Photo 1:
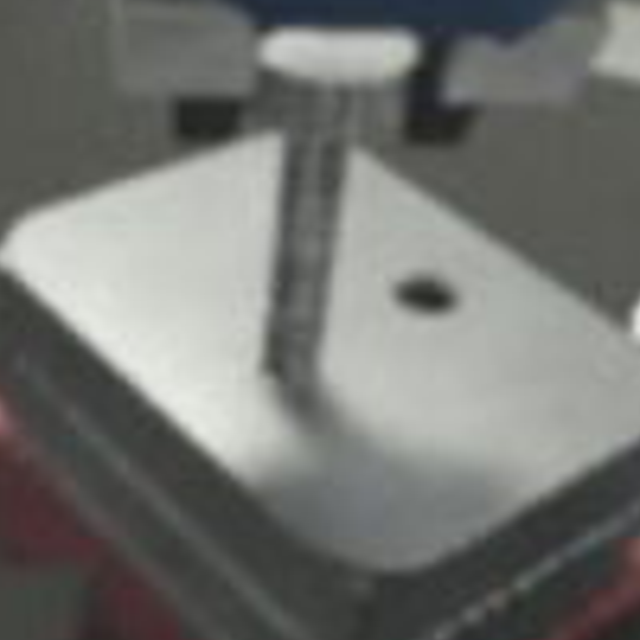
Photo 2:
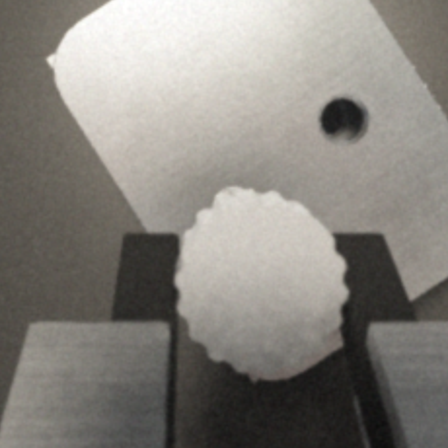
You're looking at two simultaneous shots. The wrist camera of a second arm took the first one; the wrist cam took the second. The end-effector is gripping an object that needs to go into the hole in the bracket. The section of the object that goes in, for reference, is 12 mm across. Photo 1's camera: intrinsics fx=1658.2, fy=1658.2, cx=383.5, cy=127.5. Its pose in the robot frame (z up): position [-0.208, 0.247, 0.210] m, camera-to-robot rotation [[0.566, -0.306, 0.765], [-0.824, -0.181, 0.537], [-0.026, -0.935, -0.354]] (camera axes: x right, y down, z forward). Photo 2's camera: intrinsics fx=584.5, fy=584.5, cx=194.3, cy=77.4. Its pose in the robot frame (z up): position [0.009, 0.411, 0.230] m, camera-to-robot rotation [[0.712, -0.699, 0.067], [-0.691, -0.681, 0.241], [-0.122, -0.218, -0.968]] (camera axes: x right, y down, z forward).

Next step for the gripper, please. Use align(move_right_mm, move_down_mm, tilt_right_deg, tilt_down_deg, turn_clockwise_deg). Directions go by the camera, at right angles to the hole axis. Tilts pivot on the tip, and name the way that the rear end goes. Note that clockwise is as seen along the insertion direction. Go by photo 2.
align(31.5, -24.7, 0, 0, 0)
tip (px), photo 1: x=287, y=368
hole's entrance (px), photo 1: x=426, y=292
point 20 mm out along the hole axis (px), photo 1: x=440, y=210
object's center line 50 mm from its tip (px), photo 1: x=317, y=137
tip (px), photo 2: x=233, y=207
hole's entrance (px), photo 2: x=343, y=119
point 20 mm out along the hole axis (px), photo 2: x=363, y=123
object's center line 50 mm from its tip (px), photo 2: x=250, y=255
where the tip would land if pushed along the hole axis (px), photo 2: x=233, y=206
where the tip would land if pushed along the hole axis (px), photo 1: x=287, y=372
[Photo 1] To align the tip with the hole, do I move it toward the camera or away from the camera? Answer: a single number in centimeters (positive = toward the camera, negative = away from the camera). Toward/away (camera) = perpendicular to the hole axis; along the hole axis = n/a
-3.19
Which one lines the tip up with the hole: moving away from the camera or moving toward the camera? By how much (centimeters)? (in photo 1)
away, 3.19 cm
